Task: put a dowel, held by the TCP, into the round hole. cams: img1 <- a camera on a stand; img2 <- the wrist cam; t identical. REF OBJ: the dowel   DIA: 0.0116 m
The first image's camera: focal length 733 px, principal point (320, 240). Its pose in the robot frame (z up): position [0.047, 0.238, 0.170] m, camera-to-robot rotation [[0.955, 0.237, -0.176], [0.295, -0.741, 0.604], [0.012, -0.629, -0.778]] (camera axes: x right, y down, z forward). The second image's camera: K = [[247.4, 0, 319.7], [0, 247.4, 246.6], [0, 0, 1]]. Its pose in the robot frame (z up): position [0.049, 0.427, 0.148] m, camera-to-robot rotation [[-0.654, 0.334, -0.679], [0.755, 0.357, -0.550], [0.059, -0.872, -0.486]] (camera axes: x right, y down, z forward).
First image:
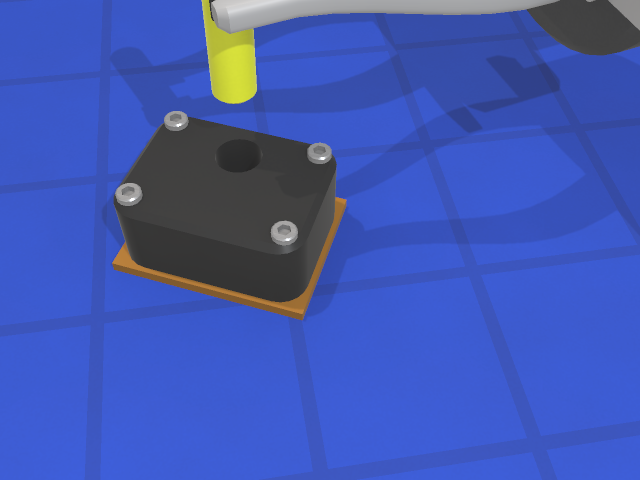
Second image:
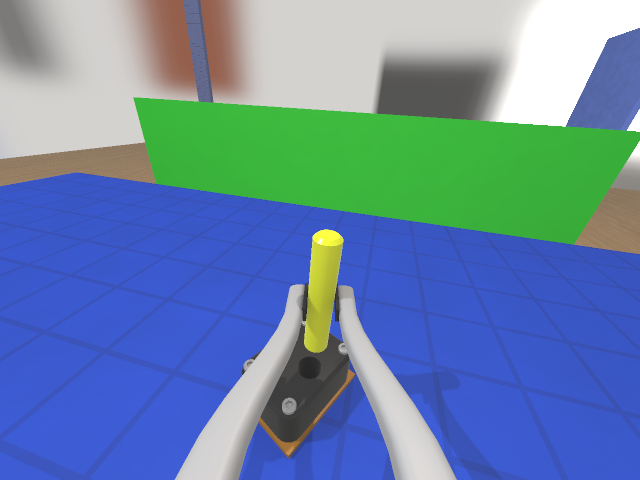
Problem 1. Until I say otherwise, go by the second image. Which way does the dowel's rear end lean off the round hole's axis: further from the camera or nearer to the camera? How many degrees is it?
1° nearer

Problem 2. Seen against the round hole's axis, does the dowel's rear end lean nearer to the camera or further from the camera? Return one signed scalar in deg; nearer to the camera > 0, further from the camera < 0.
1

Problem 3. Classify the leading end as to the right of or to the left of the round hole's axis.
Right

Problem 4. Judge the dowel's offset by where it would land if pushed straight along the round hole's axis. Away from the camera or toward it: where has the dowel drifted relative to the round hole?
Toward it

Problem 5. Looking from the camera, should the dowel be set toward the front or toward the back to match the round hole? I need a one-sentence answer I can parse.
It should be set toward the back.

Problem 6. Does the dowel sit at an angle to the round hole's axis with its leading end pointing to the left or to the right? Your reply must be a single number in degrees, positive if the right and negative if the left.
-2

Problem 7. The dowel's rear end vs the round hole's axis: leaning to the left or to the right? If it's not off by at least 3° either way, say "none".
none

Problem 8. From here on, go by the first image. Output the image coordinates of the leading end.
(234, 93)

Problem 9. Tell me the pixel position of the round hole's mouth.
(238, 155)

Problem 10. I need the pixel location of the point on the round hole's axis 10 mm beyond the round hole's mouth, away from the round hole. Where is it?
(235, 128)

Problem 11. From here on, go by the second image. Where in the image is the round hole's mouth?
(309, 367)

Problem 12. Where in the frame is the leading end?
(315, 344)

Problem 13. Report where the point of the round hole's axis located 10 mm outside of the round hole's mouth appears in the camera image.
(310, 354)

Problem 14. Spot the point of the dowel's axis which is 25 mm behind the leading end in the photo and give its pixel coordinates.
(319, 307)

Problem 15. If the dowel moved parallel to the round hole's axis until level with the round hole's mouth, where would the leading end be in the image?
(313, 369)

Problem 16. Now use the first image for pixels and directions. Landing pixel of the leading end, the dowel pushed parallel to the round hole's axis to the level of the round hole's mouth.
(240, 149)
